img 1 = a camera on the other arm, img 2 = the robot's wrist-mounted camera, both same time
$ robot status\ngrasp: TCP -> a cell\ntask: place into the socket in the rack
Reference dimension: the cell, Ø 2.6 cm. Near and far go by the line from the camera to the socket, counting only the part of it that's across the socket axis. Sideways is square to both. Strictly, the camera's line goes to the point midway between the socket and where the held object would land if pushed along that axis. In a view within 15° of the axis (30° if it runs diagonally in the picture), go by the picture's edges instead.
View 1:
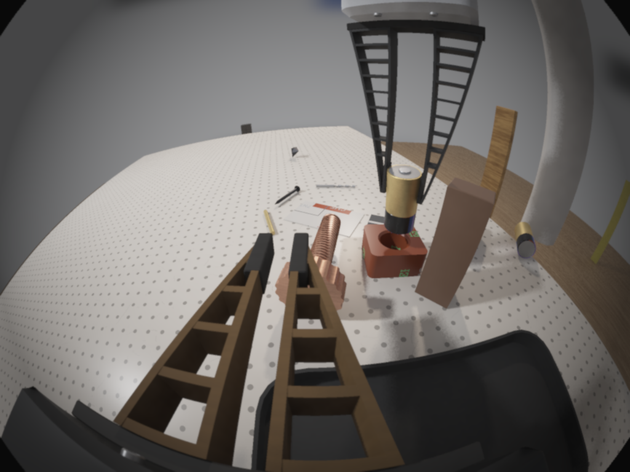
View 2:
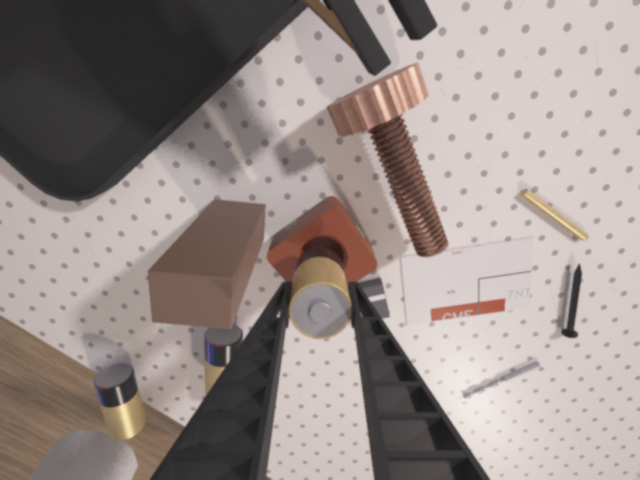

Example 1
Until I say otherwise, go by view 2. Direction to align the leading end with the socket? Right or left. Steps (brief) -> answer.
Leading end at (318, 269), socket at (321, 258)
Gap along the axis ≈ 16.5 mm
Pushed straight in, it lands at (318, 256)
Its miss has a component of 2.9 px left
Scale that way ≈ 1.71 px/mm
Offset = 2.9 / 1.71 = 1.7 mm
Answer: Right
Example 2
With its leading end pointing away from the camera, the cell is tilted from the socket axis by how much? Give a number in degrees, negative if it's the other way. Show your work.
Leading end at (318, 269)
50 mm back along its center line: (320, 311)
If it were straight, that would be at (318, 325)
The difference has a component of 12.9 px toward the camera
At about 2.03 px/mm, that's 12.9 / 2.03 = 6.4 mm
Its back end leans asin(6.4 / 50) = 7° that way, so its leading end points away from the camera
Answer: 7
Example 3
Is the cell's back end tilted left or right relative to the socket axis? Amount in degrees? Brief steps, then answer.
Leading end at (318, 269)
50 mm back along its center line: (320, 311)
If it were straight, that would be at (318, 325)
The difference has a component of 1.9 px right
At about 2.41 px/mm, that's 1.9 / 2.41 = 0.8 mm
Its back end leans asin(0.8 / 50) = 1° that way, so its leading end points left
Answer: Right, 1°
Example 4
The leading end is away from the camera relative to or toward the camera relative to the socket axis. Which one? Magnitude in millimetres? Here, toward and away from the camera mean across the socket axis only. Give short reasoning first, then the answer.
View 2: leading end at (318, 269), socket at (321, 258)
View 1: leading end at (398, 224), socket at (394, 239)
Let g be the gap along the axis, d the offset away from view 2's camera, and s the offset to the right in view 2
s ≈ -1.7 mm
In view 2 it looks 6.1 mm out along the axis: 0.43 g + 0.9 d + 0.01 s = 6.1
In view 1 it looks 12.7 mm out along the axis: 0.82 g + 0.55 d + 0.14 s = 12.7
Solving: g = 16.5 mm, d = -1.1 mm
Answer: Toward, 1.1 mm
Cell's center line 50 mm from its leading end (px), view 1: (404, 171)
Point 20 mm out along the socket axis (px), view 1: (398, 220)
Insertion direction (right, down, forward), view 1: [0.03, 0.81, 0.58]
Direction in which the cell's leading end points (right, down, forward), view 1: [0.12, 0.75, 0.65]
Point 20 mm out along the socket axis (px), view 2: (322, 274)
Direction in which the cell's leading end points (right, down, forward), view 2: [-0.02, -0.27, 0.96]
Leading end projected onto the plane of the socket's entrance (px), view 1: (395, 240)
